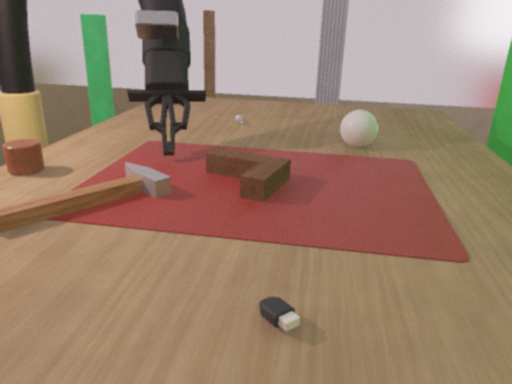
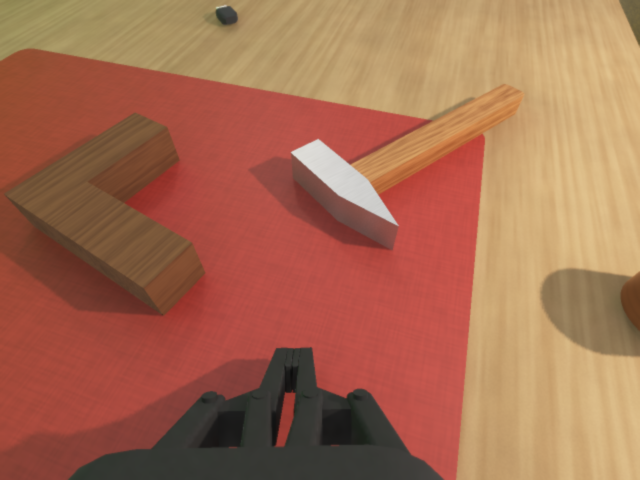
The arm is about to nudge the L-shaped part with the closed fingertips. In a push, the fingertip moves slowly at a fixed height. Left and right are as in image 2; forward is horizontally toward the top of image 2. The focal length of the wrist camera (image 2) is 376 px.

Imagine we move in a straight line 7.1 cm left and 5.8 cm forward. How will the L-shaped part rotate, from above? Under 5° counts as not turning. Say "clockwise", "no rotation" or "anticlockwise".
no rotation

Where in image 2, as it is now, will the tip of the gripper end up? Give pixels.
(161, 249)

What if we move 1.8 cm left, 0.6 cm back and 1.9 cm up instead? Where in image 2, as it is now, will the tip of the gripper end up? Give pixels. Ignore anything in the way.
(243, 356)

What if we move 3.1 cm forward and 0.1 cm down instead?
(296, 296)

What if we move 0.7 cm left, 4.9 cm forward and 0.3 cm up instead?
(284, 261)

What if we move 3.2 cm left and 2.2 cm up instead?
(205, 339)

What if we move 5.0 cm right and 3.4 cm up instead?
(432, 325)

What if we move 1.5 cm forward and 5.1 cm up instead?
(287, 261)
